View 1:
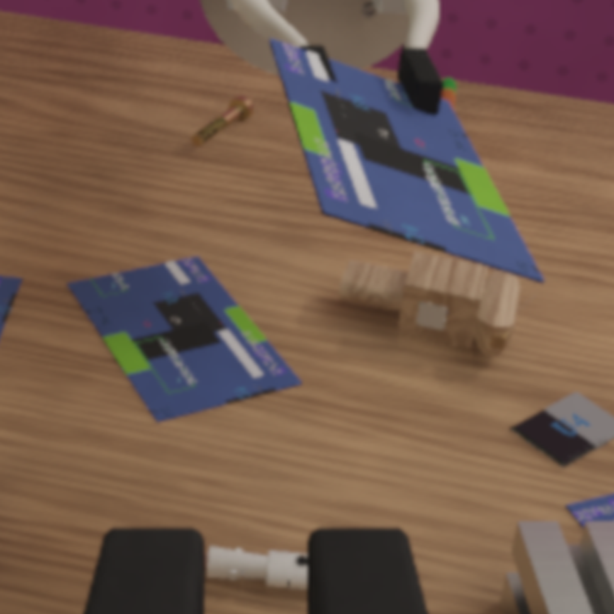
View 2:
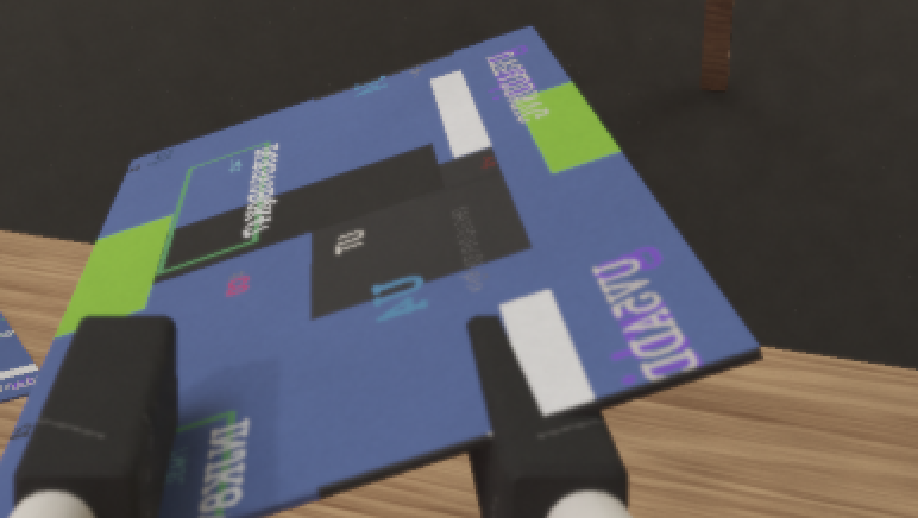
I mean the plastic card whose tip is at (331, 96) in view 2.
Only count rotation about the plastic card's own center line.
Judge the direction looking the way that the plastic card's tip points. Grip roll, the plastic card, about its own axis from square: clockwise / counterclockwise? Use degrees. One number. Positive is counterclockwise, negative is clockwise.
19.3

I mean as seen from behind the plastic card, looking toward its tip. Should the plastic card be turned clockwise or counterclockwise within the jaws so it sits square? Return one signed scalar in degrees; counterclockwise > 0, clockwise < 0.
-19.3

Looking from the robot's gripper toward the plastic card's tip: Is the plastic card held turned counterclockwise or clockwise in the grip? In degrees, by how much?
Counterclockwise, 19.3°

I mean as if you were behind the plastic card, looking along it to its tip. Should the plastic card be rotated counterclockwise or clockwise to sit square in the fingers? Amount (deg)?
Clockwise, 19.3°
